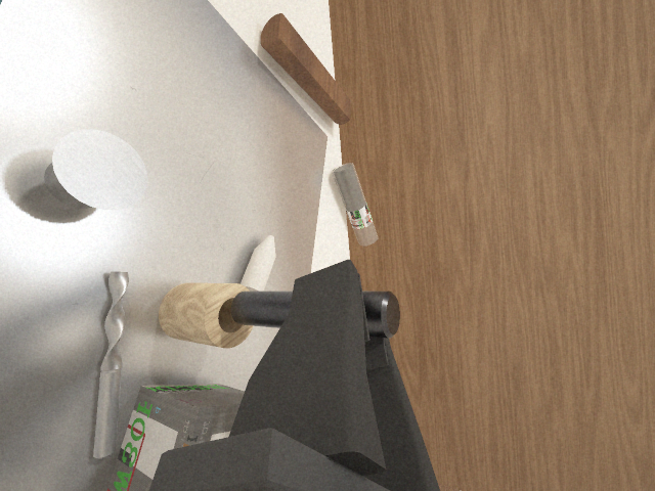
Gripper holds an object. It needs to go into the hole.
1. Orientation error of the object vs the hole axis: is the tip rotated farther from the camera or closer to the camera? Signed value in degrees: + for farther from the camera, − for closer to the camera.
1
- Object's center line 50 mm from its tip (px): [329, 311]
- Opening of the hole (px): [232, 315]
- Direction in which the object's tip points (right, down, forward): [-0.84, 0.08, 0.53]

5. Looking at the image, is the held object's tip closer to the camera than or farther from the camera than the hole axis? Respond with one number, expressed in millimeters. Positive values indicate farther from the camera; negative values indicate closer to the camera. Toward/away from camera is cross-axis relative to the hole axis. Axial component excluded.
3
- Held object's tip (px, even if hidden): [242, 307]
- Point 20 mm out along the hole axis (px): [263, 318]

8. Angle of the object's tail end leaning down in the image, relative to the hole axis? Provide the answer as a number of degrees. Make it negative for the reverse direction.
-1
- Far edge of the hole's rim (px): [245, 316]
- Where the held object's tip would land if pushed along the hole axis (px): [238, 307]
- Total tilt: 1 degree
